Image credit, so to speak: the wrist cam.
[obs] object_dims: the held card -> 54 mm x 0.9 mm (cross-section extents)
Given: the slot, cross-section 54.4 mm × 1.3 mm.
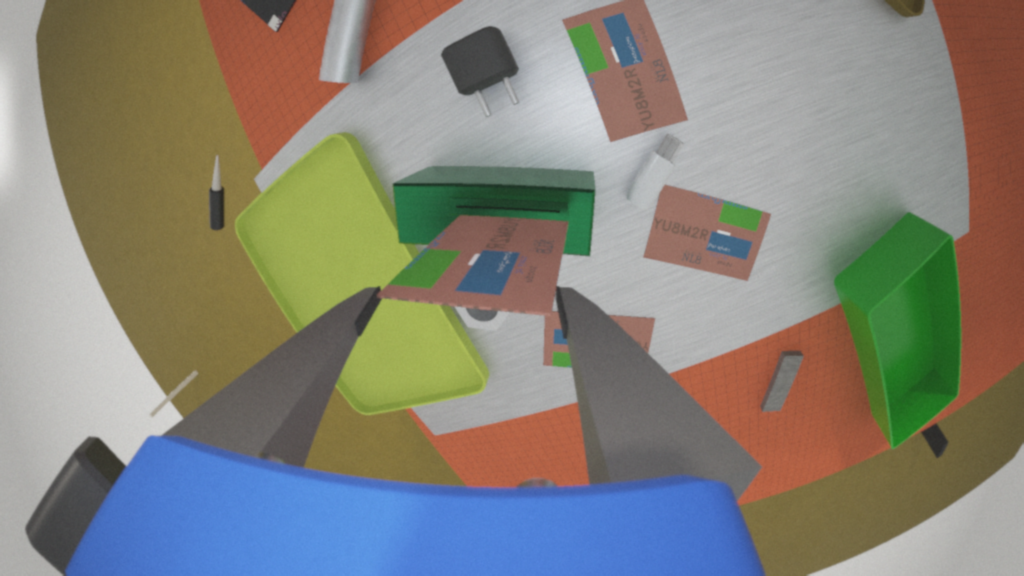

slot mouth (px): (506, 208)
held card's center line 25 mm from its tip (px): (502, 235)
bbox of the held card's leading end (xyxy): [462, 215, 565, 223]
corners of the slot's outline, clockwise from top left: (457, 205), (558, 210), (557, 212), (457, 207)
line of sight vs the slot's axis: 19°
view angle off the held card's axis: 20°
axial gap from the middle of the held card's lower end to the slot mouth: 8.9 mm
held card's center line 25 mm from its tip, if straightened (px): (502, 235)
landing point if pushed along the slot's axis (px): (516, 213)
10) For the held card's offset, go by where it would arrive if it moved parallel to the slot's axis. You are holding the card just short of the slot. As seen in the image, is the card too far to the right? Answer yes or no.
Yes
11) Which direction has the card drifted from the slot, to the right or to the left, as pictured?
It has drifted to the right.
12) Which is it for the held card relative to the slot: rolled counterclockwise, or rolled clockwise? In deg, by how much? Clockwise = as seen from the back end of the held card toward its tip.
0°
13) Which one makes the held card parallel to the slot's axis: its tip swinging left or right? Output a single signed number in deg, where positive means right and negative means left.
0
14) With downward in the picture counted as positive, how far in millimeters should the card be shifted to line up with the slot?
-2.4 mm
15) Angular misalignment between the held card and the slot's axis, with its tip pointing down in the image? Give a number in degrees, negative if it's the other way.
0
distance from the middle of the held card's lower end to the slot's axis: 5.5 mm
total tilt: 0°
